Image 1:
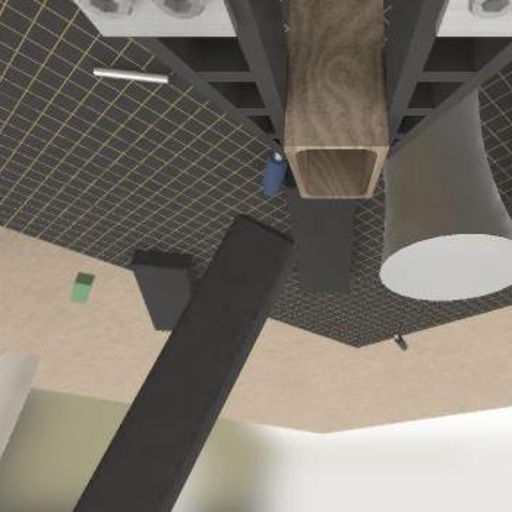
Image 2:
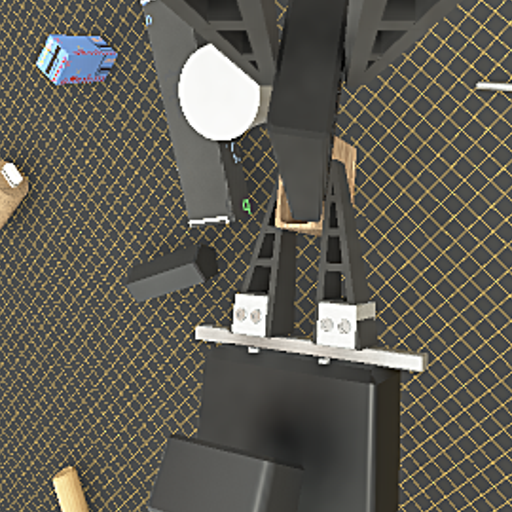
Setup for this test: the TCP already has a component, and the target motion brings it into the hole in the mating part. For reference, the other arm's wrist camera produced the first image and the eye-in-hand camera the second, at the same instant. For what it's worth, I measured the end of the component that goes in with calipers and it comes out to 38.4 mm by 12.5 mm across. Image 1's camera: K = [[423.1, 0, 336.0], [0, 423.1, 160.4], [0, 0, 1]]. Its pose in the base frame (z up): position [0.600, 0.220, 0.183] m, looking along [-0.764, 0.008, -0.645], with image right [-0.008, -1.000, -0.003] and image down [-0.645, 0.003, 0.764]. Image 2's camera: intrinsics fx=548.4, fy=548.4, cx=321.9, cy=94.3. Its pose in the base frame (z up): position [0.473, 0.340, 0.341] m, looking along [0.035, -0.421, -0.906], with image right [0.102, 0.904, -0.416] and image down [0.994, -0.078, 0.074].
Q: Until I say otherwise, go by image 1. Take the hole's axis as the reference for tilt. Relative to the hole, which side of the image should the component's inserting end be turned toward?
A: Left

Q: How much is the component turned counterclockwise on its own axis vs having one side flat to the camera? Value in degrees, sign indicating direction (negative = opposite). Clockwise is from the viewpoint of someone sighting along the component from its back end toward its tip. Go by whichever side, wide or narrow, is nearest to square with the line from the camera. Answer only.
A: 7

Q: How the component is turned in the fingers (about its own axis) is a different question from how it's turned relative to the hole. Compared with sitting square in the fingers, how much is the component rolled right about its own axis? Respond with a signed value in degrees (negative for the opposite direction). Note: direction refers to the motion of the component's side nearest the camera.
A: 8

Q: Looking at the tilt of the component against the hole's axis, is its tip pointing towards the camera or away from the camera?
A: Towards

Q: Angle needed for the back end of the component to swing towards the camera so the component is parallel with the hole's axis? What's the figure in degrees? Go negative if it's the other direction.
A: 3

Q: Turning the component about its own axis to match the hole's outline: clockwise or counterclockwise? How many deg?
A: Counterclockwise, 3°

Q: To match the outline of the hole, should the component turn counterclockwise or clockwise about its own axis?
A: Counterclockwise

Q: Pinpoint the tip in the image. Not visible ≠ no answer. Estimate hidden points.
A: (275, 233)

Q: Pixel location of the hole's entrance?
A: (336, 177)

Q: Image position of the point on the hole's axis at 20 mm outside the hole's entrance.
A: (336, 260)

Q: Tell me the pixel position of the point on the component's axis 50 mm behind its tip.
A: (158, 457)

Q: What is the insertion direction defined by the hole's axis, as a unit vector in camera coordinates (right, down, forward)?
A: [0.00, -0.95, 0.30]

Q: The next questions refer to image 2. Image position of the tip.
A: (312, 176)

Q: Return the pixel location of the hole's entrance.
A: (299, 176)

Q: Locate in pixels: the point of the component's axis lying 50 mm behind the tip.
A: (312, 147)

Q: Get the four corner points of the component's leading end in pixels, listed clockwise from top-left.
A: (306, 133), (330, 137), (318, 220), (293, 217)

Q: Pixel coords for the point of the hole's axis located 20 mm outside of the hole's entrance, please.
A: (277, 167)

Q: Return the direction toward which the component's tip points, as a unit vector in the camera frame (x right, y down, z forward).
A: [-0.02, 0.34, 0.94]

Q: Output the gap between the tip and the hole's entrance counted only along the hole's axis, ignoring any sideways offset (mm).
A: 14.1 mm

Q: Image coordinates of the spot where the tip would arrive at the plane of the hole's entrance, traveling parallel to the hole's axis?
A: (326, 182)

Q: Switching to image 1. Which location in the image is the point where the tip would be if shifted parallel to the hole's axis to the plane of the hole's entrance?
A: (278, 174)

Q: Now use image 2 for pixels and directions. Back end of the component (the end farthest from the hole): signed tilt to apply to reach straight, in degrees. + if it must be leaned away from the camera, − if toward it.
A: 24°

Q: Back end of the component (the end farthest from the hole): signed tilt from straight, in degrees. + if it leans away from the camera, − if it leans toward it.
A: -24°
